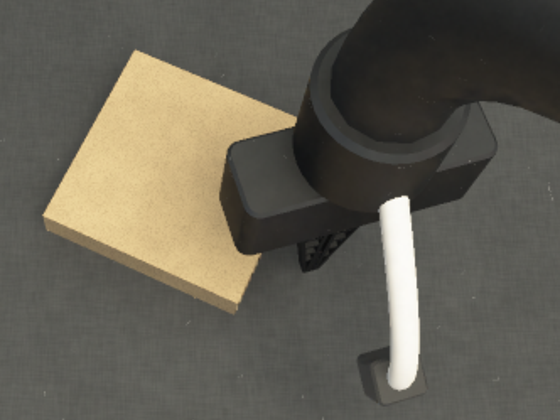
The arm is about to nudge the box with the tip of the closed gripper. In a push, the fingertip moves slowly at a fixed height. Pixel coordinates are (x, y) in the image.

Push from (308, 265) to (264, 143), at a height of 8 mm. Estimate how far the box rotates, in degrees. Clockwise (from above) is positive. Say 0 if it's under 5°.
-25
